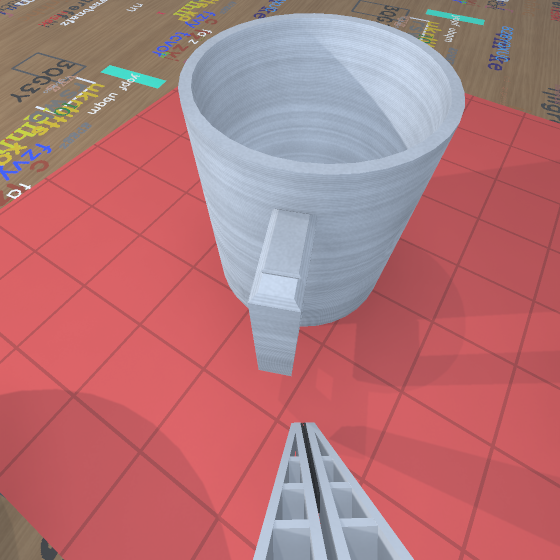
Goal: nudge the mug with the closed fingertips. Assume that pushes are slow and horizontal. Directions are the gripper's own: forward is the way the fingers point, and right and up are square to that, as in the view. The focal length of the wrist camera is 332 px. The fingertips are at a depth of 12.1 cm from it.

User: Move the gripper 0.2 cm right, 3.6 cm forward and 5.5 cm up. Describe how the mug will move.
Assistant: It slides along with almost no turn.

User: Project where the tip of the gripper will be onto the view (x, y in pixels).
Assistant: [299, 275]

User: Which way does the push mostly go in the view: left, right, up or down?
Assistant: up

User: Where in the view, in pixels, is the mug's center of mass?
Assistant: [304, 213]

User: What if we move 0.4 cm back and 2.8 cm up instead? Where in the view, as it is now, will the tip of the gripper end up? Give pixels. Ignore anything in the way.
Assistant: [303, 357]

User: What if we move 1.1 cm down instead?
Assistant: [303, 459]

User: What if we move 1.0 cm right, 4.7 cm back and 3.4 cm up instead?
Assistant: [368, 380]
